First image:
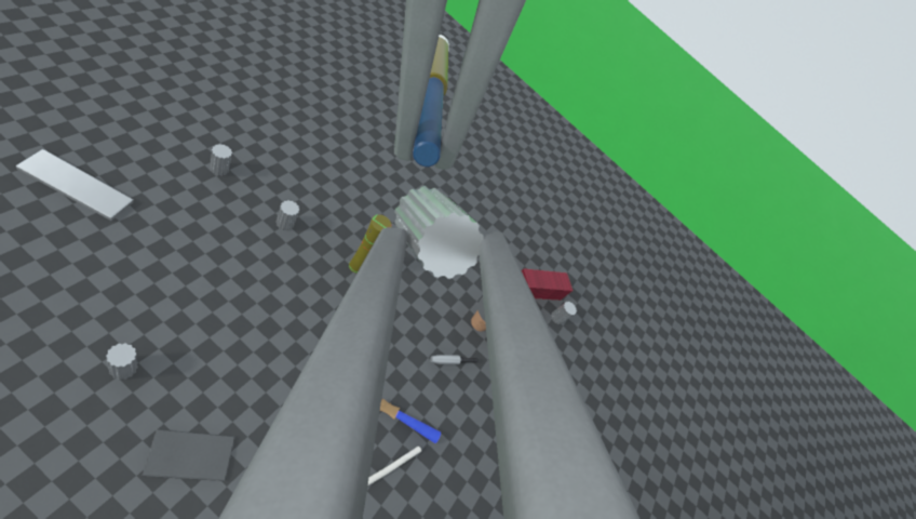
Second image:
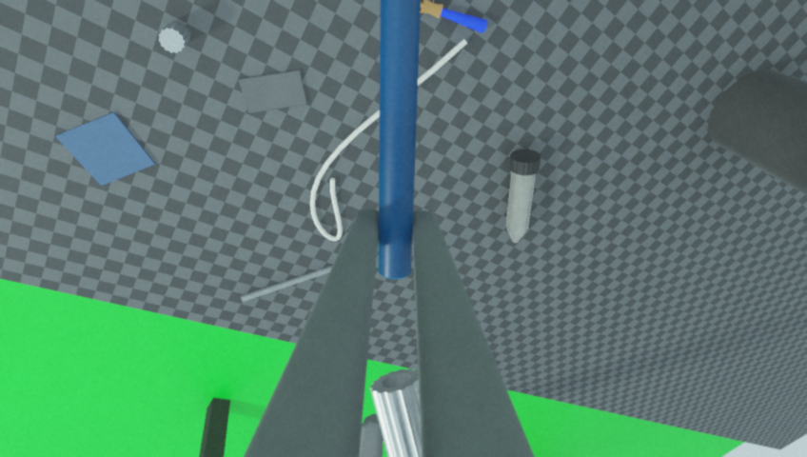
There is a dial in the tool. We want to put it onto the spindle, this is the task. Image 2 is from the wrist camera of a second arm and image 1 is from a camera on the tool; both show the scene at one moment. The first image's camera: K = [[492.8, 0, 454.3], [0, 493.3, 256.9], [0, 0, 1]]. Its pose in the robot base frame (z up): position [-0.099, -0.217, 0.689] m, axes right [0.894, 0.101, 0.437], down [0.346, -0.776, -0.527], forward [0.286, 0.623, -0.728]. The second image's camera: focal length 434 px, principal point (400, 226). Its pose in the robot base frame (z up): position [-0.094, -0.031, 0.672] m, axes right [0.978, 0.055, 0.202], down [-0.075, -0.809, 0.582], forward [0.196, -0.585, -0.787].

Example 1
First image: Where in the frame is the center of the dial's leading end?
(423, 215)

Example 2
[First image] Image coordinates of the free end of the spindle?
(426, 155)

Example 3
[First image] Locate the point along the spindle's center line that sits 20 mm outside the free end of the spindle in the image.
(423, 185)

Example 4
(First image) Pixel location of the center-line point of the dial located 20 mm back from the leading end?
(448, 243)

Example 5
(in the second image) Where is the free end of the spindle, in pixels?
(394, 273)

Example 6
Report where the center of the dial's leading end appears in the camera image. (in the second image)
(395, 380)

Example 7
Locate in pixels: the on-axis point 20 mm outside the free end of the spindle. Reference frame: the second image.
(393, 343)

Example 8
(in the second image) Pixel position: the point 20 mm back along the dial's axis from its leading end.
(413, 449)

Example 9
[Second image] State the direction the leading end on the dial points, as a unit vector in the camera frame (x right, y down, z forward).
[-0.24, -0.97, -0.05]

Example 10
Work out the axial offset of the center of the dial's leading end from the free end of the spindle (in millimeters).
32.7 mm

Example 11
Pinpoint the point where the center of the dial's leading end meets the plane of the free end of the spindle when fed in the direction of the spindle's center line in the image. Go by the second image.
(398, 270)

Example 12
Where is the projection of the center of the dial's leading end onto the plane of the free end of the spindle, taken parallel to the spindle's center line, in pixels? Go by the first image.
(428, 160)

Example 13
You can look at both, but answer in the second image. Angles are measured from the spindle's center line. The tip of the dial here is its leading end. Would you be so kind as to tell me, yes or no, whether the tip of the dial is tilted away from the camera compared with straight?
Yes

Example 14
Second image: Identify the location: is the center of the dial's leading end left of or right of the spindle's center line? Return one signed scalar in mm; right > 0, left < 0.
0.9

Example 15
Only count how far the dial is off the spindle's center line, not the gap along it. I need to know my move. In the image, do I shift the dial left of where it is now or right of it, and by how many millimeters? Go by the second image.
Left of it, 0.9 mm

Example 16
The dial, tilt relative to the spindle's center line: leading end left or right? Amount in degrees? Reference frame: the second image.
Left, 15°

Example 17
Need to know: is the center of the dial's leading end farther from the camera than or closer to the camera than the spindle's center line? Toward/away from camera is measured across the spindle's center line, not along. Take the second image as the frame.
Farther

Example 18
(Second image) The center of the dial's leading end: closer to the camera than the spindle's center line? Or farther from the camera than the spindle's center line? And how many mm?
Farther, 1.5 mm

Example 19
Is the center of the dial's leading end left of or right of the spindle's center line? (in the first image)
Right

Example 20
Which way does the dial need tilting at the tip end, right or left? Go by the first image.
Right

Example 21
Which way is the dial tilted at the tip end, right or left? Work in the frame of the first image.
Left
